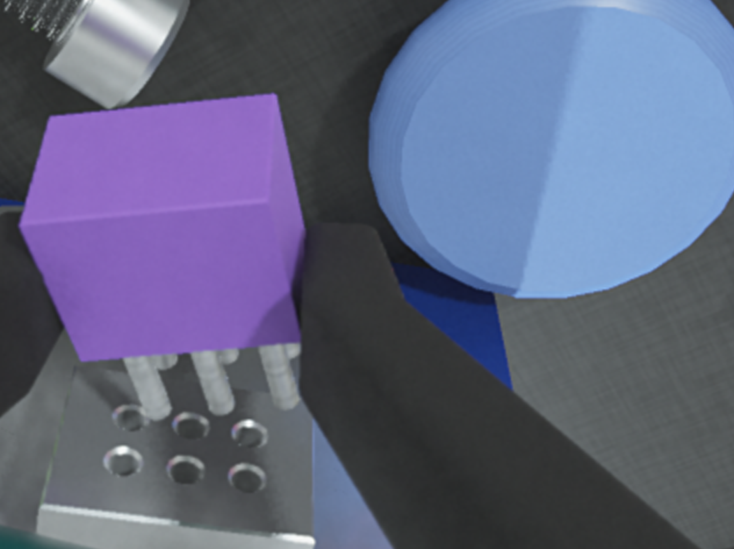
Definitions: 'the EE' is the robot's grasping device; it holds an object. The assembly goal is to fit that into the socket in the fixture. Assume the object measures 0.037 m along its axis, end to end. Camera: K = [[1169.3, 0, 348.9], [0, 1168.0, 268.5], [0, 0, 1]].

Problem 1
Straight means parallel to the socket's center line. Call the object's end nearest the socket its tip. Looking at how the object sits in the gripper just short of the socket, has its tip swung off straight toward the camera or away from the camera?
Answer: Its tip has swung 11° away from the camera.

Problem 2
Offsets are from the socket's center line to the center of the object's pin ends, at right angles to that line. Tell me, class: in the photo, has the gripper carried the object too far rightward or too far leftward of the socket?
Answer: It has carried it too far rightward.

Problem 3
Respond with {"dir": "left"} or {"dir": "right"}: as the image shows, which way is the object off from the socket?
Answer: {"dir": "right"}

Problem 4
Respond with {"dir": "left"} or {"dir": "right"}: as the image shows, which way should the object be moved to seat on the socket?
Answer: {"dir": "left"}

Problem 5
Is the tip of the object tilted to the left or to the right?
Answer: The tip is tilted to the right.
